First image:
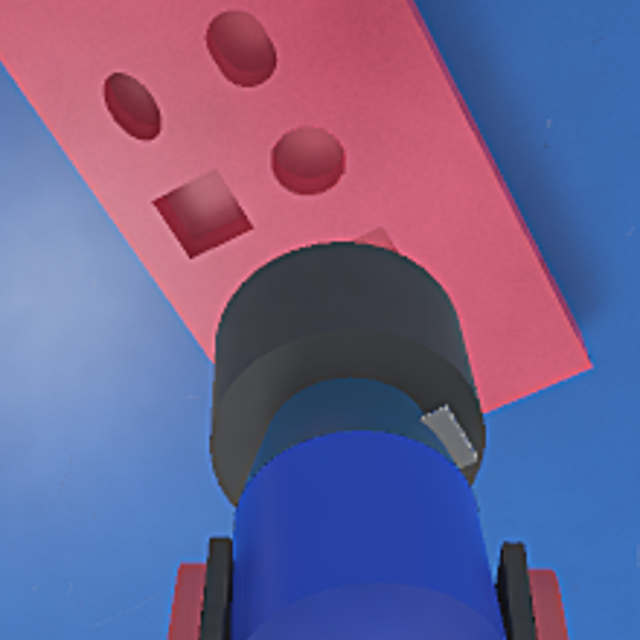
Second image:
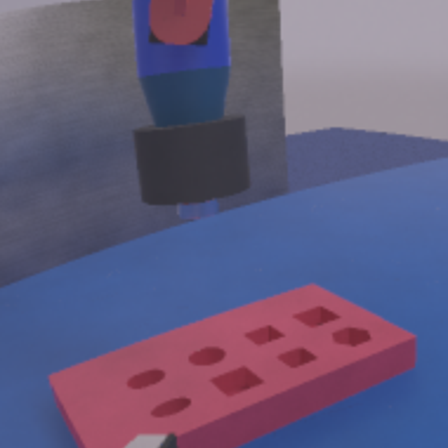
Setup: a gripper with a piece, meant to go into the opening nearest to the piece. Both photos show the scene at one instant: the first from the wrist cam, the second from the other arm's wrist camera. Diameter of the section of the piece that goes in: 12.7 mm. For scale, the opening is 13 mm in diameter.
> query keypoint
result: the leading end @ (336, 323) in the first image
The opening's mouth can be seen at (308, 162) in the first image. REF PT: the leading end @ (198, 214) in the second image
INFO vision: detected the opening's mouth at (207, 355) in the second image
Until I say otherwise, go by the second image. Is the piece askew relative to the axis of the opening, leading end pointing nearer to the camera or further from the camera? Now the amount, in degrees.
2° nearer

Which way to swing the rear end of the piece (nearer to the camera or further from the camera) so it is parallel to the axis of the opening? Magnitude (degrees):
2° nearer

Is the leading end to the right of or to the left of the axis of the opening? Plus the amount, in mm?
3.6 mm right

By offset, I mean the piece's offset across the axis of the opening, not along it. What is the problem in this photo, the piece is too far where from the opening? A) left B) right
B

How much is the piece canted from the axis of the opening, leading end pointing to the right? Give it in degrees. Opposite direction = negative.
0

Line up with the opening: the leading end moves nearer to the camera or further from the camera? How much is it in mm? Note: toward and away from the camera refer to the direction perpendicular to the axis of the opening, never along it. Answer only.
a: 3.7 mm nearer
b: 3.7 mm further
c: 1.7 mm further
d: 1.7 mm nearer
a

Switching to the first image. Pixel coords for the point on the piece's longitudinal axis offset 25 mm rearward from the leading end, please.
(345, 424)

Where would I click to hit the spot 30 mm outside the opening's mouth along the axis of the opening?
(307, 242)

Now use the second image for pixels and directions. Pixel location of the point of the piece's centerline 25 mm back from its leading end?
(190, 137)

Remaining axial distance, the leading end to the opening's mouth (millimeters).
49.0 mm

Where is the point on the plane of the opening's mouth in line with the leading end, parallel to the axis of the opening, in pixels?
(216, 349)

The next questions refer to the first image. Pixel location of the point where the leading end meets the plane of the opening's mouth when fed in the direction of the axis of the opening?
(331, 178)

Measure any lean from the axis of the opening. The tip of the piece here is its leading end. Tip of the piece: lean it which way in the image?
Right

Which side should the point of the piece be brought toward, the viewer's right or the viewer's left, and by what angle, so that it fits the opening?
The viewer's right, 2°
